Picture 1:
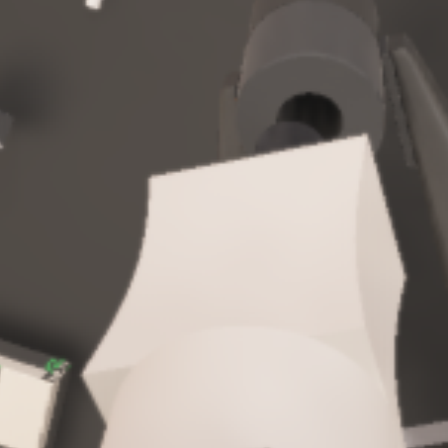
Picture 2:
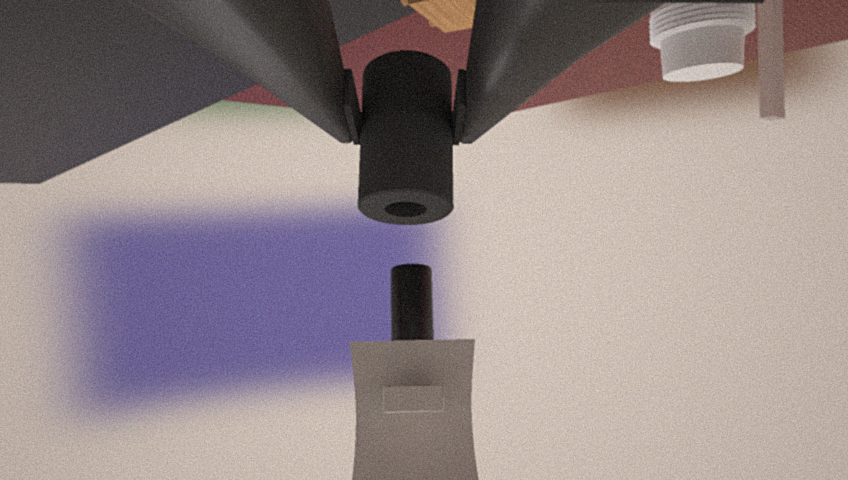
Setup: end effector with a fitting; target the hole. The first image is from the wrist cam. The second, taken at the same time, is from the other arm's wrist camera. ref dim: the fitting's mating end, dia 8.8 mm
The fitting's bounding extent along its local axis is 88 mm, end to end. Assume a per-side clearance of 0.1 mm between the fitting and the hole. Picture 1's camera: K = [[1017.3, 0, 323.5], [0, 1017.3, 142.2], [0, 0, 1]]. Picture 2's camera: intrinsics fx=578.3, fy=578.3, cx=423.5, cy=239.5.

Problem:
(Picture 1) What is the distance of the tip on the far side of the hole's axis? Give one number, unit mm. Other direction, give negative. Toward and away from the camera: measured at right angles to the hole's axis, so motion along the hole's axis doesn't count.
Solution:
-3
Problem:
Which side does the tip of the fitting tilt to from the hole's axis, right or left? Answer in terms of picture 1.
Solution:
Right
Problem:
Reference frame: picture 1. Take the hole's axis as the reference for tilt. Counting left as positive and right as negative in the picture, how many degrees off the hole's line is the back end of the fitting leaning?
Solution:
2°
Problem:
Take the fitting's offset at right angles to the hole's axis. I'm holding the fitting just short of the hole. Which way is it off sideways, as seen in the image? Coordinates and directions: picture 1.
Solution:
Left.
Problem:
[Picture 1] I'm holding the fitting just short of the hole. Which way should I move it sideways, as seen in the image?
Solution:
Right.
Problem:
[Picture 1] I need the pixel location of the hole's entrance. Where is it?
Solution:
x=309, y=122
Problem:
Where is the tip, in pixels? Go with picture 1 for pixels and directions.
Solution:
x=291, y=150
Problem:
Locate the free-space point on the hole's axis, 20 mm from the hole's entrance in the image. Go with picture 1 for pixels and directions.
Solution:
x=305, y=206
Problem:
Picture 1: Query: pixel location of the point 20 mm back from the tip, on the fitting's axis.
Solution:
x=278, y=248
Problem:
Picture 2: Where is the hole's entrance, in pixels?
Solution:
x=405, y=209
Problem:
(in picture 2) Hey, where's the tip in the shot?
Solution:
x=411, y=268
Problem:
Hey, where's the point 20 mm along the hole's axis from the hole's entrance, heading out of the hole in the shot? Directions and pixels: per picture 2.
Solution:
x=404, y=301
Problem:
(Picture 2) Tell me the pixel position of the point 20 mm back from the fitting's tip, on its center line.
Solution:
x=413, y=364
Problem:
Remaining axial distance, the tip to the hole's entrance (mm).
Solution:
12 mm
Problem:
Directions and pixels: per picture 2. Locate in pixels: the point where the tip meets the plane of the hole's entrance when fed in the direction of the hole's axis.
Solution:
x=411, y=215
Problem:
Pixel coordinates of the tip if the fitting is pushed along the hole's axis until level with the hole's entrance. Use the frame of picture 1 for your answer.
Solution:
x=294, y=103
